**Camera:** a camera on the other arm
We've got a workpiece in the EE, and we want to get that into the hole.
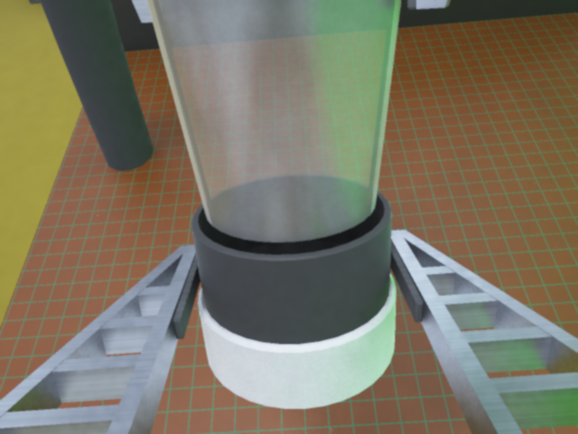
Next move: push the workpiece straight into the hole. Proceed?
Yes. It's lined up and straight, so push it straight in.
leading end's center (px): [290, 202]
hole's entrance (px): [290, 208]
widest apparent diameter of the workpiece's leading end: 170 px
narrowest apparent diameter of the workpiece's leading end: 68 px
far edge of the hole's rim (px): [288, 176]
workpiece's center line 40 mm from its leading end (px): [276, 17]
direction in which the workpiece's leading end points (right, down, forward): [0.07, 0.90, 0.42]
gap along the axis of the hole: 1.7 mm
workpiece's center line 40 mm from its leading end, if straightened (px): [276, 17]
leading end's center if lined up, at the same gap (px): [290, 202]
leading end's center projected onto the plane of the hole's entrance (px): [290, 208]
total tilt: 0.0°
